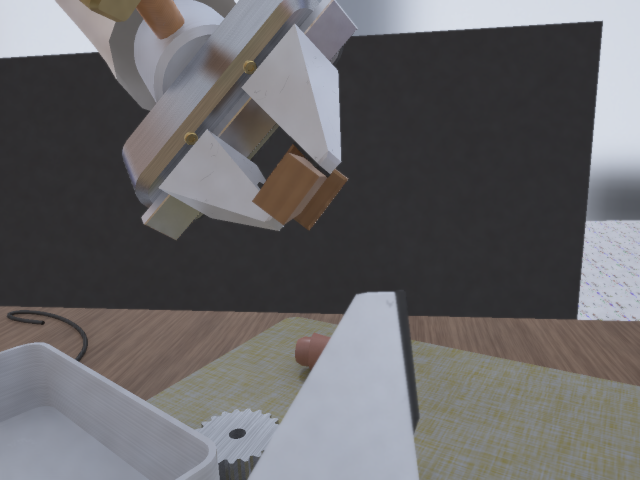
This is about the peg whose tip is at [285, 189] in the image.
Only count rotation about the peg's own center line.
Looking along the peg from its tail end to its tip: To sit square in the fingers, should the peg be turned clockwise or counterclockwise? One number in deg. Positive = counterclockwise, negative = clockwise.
5
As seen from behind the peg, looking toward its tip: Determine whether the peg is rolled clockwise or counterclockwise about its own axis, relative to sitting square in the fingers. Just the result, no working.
Clockwise
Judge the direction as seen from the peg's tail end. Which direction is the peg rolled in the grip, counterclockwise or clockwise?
Clockwise
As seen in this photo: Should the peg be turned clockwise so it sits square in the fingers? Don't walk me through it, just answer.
Yes
